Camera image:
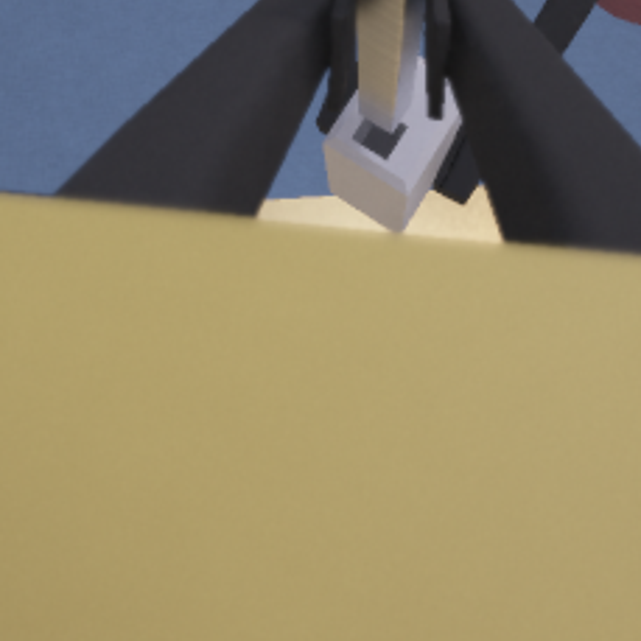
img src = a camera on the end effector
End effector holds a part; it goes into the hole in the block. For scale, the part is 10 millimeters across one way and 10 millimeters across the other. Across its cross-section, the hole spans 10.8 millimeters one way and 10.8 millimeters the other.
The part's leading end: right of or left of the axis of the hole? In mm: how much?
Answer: 1.1 mm right

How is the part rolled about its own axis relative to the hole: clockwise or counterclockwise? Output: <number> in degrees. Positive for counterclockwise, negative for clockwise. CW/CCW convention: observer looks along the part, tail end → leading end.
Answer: 0

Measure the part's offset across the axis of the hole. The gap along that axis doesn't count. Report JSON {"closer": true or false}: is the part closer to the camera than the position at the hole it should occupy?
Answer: {"closer": false}

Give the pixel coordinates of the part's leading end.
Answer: (385, 107)

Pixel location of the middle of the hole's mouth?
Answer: (379, 132)

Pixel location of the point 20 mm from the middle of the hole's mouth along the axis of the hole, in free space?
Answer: (380, 108)

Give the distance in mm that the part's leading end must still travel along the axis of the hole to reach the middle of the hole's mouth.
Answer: Hard to tell at this size: roughly 3 to 29 mm. A closer look would settle it.

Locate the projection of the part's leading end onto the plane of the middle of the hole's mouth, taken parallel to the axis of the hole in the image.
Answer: (384, 120)

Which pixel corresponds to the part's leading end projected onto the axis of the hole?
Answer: (380, 119)
